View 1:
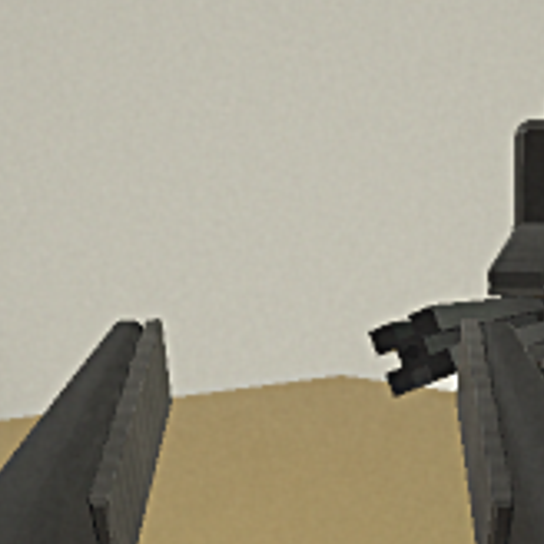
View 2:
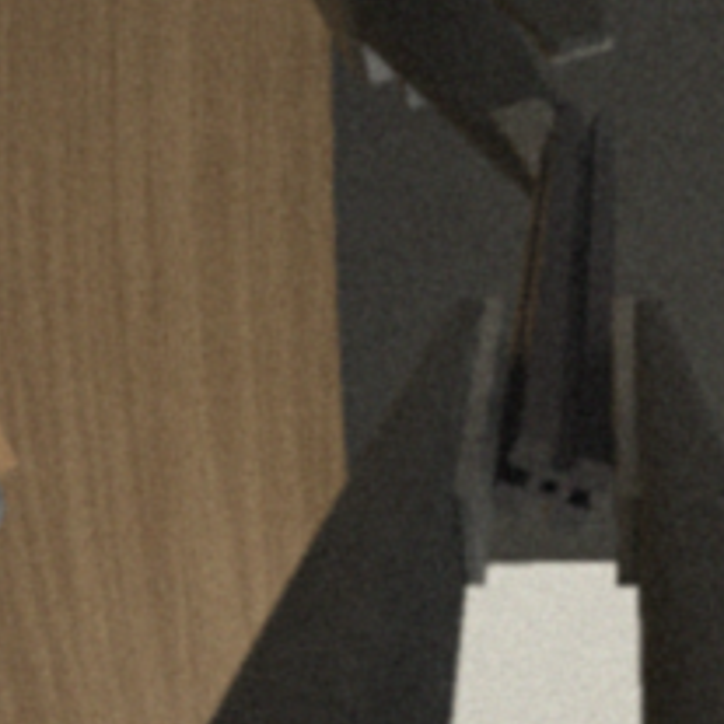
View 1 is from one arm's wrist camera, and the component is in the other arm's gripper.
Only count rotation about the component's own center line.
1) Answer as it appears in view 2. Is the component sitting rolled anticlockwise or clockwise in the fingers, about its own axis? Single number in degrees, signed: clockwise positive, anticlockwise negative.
+24

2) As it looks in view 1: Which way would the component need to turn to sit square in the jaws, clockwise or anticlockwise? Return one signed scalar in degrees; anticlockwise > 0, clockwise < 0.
-24

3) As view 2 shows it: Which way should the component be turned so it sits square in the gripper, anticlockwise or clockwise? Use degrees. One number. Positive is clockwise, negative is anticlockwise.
-24

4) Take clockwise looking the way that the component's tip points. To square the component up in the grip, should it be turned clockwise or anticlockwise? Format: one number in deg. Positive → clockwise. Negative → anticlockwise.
-24
